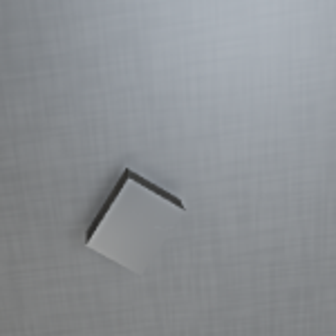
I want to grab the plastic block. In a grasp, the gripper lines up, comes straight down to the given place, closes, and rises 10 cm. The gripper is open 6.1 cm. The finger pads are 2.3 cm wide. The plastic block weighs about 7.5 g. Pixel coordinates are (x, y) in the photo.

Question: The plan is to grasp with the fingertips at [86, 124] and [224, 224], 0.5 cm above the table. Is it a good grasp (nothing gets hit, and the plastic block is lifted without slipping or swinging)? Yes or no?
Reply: Yes
